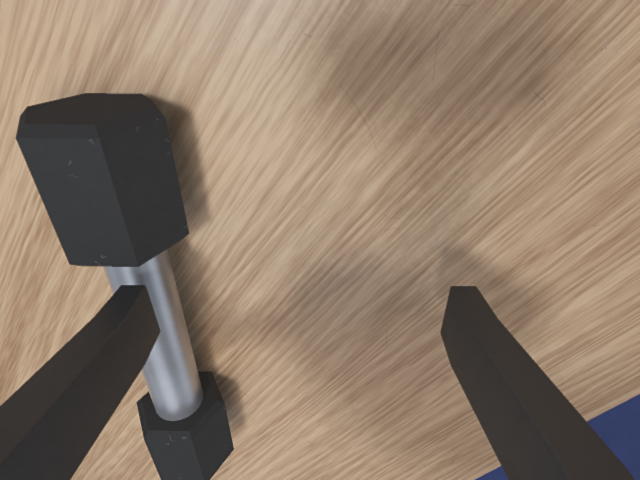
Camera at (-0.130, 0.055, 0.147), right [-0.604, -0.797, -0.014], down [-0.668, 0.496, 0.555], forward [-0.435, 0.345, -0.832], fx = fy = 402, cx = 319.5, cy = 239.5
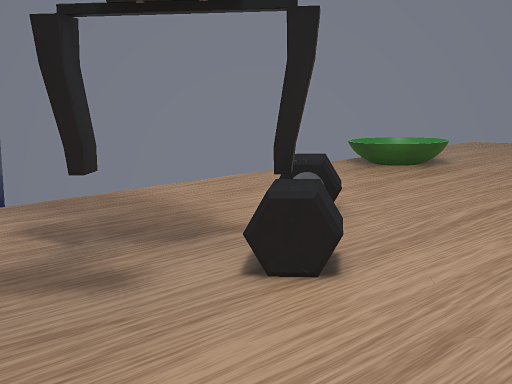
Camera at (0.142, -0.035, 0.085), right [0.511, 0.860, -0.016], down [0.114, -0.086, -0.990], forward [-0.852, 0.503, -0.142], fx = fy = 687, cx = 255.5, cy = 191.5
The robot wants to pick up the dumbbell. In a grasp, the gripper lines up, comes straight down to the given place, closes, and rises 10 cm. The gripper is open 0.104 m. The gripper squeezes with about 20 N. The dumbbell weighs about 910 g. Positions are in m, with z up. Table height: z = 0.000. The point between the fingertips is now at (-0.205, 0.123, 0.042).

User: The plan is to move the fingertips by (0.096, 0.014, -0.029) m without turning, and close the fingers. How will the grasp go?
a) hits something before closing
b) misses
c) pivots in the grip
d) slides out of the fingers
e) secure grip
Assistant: c

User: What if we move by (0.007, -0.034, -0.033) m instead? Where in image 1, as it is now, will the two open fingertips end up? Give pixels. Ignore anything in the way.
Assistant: (226, 200) and (494, 200)

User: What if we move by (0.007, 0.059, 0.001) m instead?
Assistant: (43, 366) and (303, 368)
